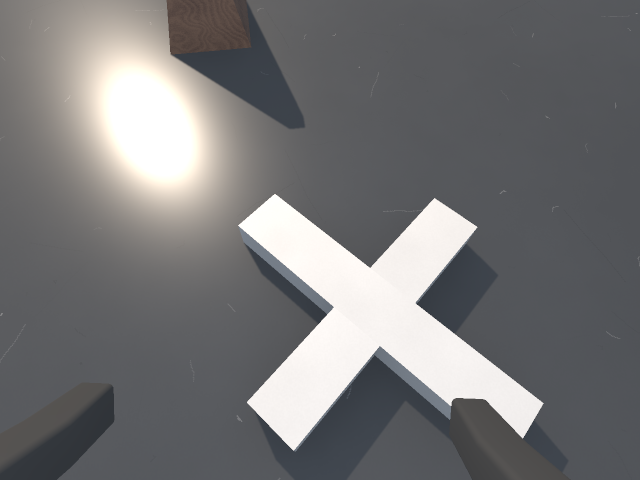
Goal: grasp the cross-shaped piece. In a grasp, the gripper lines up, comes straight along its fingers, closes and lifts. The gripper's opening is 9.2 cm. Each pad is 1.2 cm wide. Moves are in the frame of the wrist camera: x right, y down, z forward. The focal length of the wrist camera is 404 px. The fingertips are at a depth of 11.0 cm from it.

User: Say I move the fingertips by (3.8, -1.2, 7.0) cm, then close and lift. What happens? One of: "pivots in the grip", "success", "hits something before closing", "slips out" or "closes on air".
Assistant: success

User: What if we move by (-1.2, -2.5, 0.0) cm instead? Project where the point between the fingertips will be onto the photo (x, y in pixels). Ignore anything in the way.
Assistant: (235, 318)

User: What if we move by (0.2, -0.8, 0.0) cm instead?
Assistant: (290, 382)

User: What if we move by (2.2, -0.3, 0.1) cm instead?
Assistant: (361, 399)
